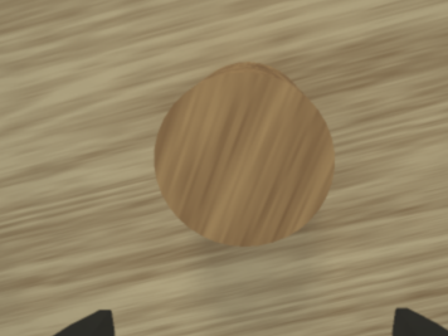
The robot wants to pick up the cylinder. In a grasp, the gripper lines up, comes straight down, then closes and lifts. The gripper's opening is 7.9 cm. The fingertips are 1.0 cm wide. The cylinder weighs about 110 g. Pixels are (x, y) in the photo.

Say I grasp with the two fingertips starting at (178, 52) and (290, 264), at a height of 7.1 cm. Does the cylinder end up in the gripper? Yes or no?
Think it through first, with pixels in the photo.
Way in: clear.
Between the pads: nothing. They close 0.4 cm short of it.
Answer: No
